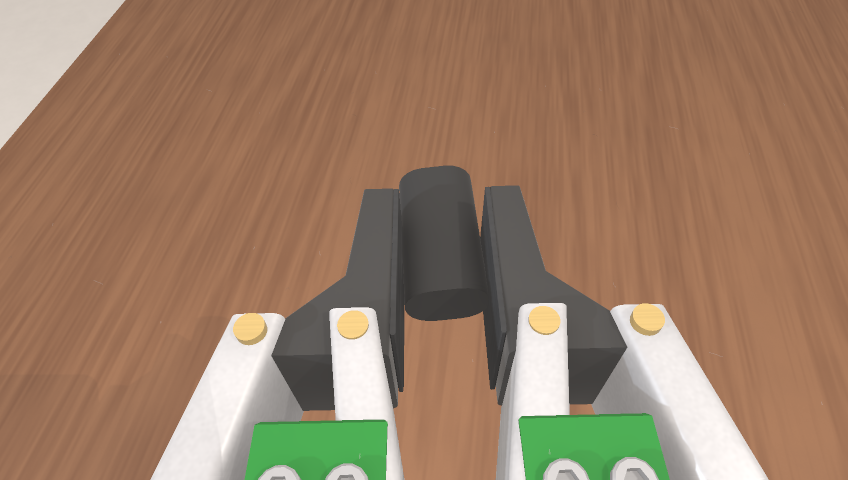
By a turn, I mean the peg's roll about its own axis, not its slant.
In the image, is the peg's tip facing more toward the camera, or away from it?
Away

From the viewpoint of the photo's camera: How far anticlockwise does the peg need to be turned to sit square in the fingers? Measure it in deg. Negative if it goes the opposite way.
-4
